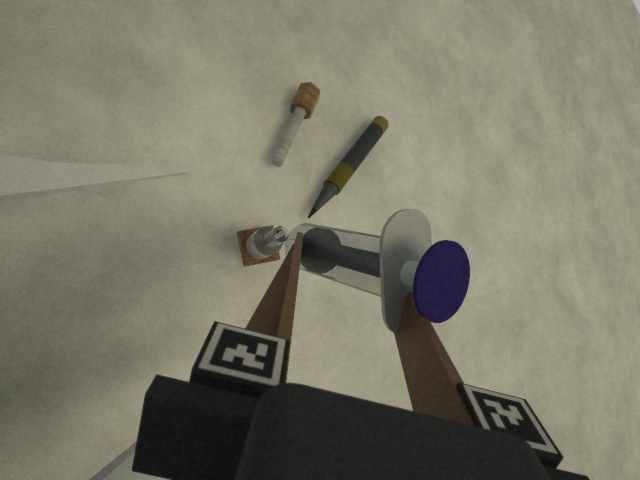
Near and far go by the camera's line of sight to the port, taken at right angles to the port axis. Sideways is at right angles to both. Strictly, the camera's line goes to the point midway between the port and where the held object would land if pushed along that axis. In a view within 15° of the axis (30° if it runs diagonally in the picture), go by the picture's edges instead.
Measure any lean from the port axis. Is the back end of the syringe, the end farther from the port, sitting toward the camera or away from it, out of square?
Away from it
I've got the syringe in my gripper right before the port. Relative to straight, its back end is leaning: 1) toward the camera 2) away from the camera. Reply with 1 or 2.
2
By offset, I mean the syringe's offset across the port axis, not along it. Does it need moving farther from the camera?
Yes.
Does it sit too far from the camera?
No.
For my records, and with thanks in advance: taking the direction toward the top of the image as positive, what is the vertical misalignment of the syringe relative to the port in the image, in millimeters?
-2 mm
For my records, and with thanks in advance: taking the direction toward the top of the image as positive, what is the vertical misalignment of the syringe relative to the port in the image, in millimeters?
-2 mm
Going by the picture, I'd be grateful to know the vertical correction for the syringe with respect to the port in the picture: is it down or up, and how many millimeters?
Up, 2 mm
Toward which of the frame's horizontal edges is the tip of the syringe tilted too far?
Toward the top edge
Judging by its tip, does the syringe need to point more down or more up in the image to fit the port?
down
